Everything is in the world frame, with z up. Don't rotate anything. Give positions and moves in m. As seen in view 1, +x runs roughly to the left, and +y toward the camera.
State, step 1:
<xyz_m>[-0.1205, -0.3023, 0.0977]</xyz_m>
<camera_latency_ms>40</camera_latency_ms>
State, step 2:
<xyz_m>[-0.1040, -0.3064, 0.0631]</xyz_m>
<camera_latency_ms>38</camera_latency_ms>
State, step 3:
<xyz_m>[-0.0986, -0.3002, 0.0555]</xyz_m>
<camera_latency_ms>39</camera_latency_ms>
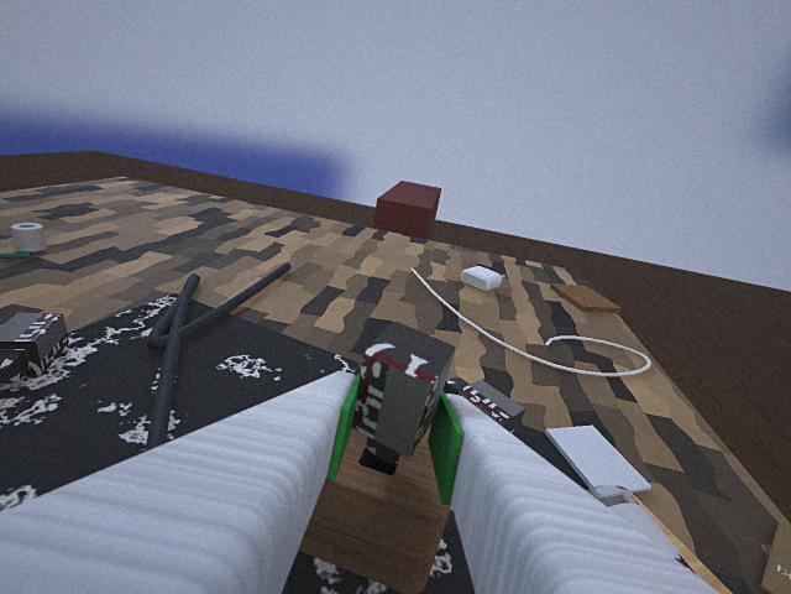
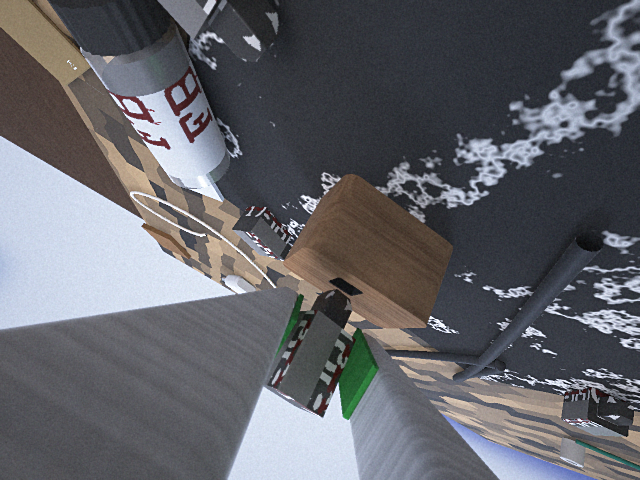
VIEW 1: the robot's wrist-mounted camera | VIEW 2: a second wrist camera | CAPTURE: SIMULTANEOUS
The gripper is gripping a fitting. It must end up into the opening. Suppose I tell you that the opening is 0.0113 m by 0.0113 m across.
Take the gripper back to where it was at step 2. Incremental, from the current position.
[-0.0054, -0.0062, 0.0076]
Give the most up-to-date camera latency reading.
39 ms
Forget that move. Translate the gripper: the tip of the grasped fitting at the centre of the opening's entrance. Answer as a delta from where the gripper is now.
[0.0014, -0.0021, -0.0049]
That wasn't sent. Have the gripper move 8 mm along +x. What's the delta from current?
[0.0080, 0.0000, 0.0000]
